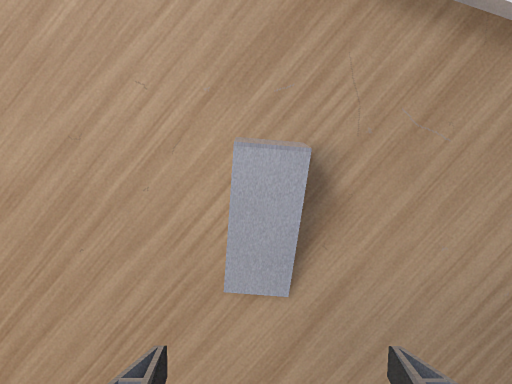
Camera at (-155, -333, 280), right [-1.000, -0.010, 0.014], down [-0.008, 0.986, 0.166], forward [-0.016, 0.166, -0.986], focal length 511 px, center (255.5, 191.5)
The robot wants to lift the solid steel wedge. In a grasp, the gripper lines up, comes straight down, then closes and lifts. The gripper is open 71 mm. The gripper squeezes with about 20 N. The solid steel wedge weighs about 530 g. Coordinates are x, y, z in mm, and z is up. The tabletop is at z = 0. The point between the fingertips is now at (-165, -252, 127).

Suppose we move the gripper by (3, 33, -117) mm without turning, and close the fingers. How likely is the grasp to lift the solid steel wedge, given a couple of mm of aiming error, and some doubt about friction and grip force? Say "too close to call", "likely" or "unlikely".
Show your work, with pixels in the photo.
Open fingertips: (196, 313) and (323, 314)
Their height above the table: 10 mm
Way in: clear.
Between the pads: nothing. They close 20 mm to the side of it.
Answer: unlikely

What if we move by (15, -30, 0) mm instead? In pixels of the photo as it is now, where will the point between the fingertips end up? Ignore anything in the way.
(229, 270)

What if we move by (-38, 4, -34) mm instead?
(370, 329)

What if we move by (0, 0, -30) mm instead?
(273, 322)

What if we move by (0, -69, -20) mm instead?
(278, 141)

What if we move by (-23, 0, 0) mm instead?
(349, 361)

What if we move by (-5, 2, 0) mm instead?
(293, 368)

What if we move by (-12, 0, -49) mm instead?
(300, 303)

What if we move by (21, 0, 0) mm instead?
(212, 360)
